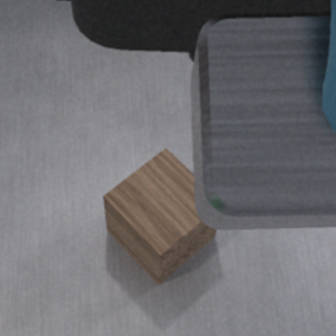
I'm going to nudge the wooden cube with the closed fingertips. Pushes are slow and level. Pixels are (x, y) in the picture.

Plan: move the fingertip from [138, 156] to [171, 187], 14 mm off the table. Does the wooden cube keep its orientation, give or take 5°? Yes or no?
No
